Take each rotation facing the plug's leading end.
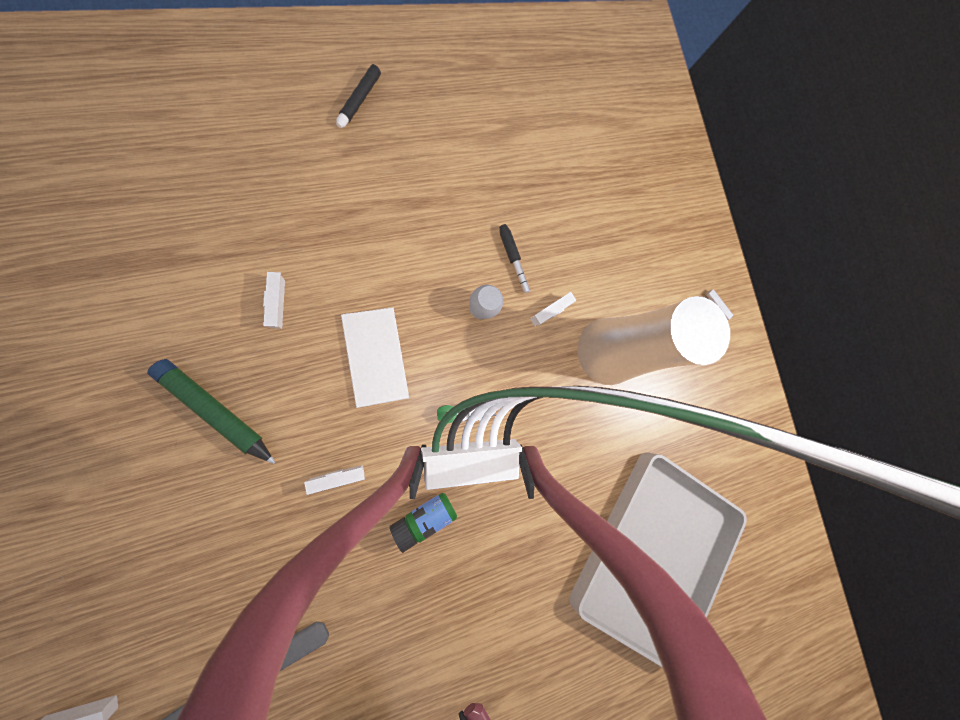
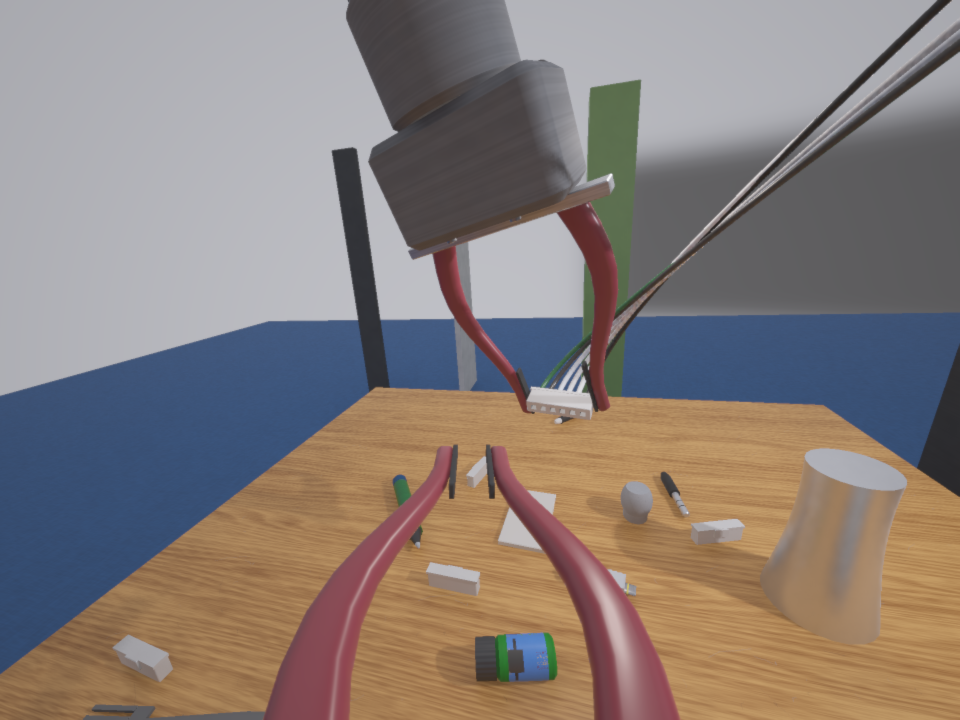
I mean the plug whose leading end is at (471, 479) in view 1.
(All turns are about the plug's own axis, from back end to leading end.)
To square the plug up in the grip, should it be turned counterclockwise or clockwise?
counterclockwise
